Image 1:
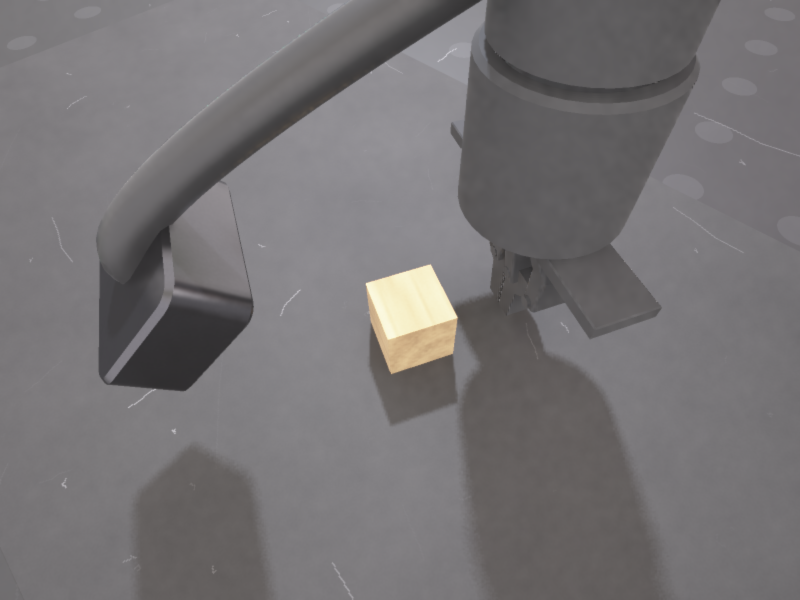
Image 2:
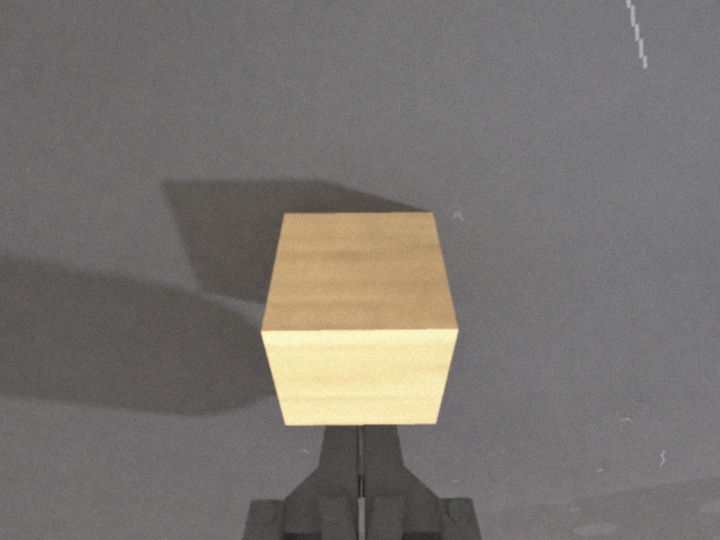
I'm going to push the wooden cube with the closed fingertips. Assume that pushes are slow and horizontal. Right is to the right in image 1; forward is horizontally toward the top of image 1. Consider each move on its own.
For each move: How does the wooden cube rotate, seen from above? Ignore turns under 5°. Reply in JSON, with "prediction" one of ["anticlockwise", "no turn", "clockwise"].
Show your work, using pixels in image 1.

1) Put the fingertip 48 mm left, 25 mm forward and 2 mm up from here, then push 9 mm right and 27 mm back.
Center of mass: (410, 319)
Path: (404, 251) to (425, 298)
Looking along the push, its line passes 11 mm left of the center of mass.
Pushing on the left turns it clockwise.
Answer: {"prediction": "clockwise"}

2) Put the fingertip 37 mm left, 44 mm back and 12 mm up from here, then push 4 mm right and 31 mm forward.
Center of mass: (410, 319)
Path: (436, 373) to (441, 304)
Looking along the push, its line passes 12 mm right of the center of mass.
Pushing on the right turns it counterclockwise.
Answer: {"prediction": "anticlockwise"}

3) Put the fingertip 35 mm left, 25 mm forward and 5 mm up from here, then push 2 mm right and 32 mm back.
Center of mass: (410, 319)
Path: (432, 247) to (438, 302)
Looking along the push, its line passes 13 mm left of the center of mass.
Pushing on the left turns it clockwise.
Answer: {"prediction": "clockwise"}
